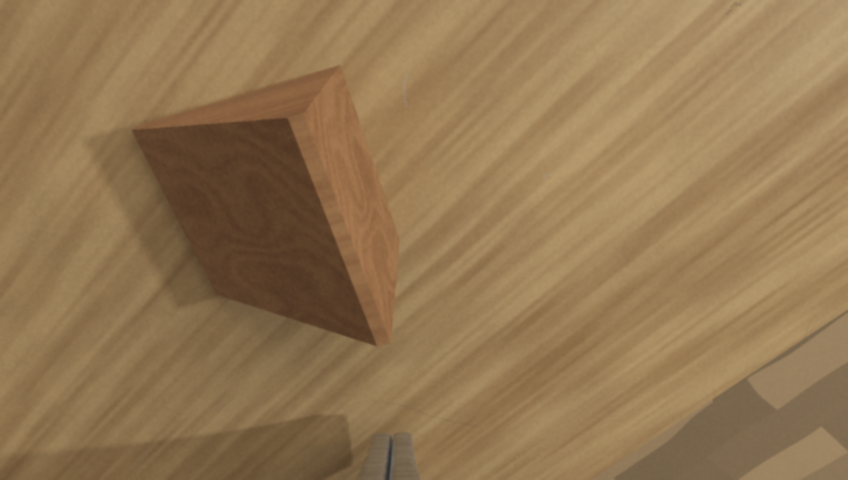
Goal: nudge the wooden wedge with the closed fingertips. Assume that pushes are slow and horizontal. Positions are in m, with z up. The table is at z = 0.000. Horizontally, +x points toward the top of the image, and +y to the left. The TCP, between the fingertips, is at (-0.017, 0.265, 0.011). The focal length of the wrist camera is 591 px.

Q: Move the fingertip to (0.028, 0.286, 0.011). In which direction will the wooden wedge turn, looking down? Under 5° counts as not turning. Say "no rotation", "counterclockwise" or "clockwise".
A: clockwise

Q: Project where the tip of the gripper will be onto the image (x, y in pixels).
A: (266, 266)

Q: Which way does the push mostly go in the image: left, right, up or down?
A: up

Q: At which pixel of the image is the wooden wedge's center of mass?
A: (288, 202)

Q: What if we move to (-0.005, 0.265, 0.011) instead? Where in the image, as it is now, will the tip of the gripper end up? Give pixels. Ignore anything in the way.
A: (393, 412)
